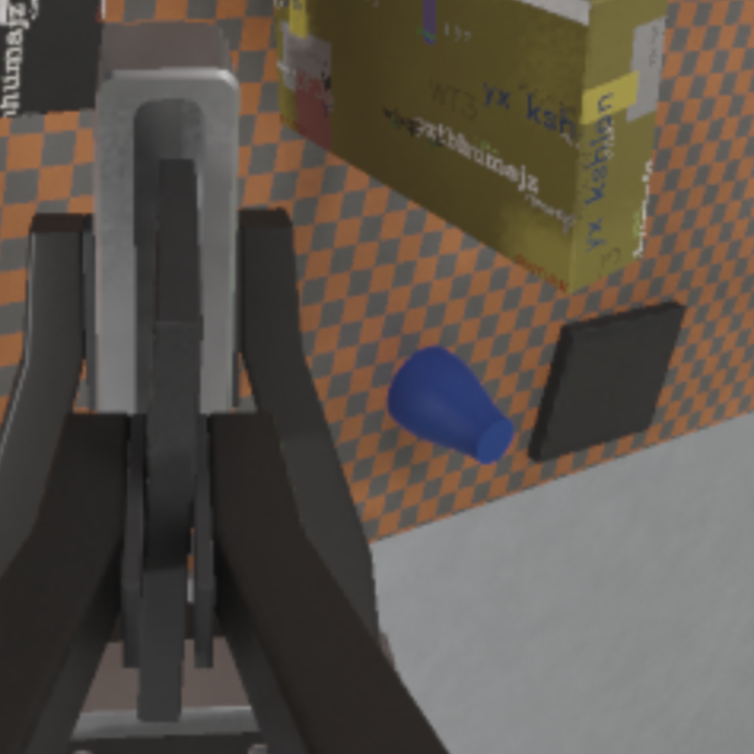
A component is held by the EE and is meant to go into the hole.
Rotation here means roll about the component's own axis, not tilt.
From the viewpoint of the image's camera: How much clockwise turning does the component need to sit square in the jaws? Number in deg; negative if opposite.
-2
